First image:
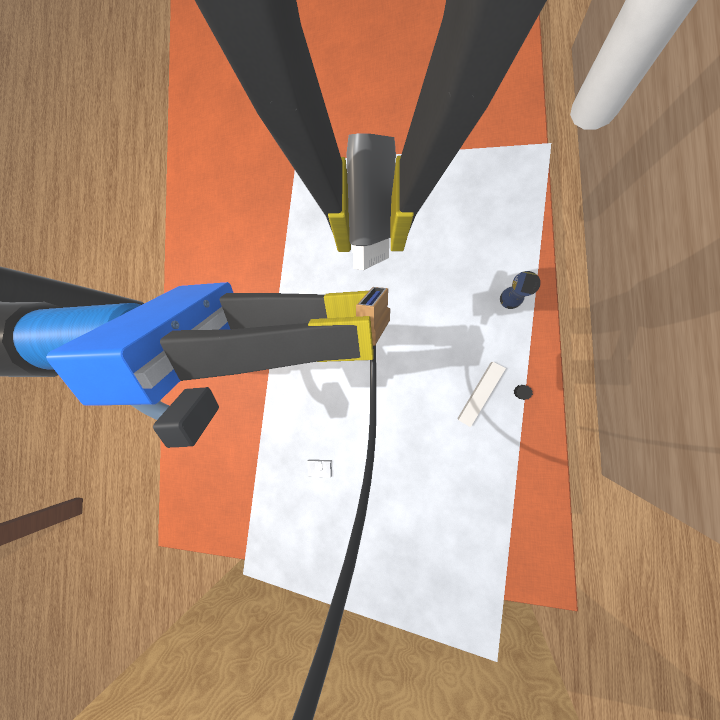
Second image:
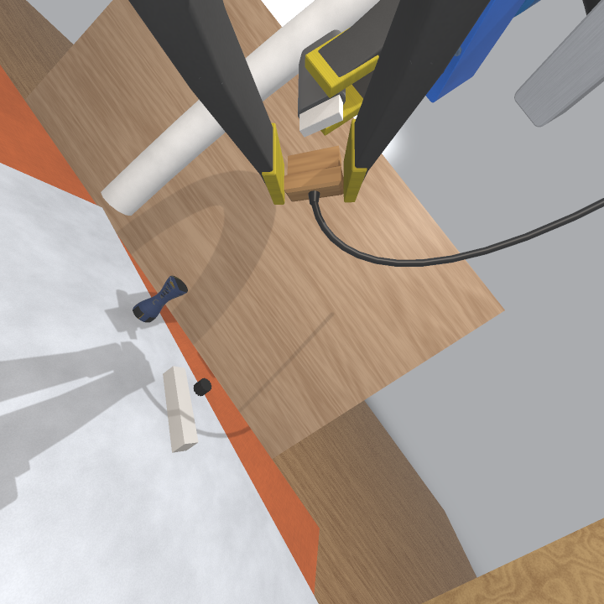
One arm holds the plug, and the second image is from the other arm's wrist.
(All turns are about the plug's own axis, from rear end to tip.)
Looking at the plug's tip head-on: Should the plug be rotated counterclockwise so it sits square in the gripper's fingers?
No

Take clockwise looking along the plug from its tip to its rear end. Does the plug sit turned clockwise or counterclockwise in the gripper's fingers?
Counterclockwise

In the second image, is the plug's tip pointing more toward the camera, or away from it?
Toward

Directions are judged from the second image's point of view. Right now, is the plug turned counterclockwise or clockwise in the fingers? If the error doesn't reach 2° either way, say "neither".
Counterclockwise
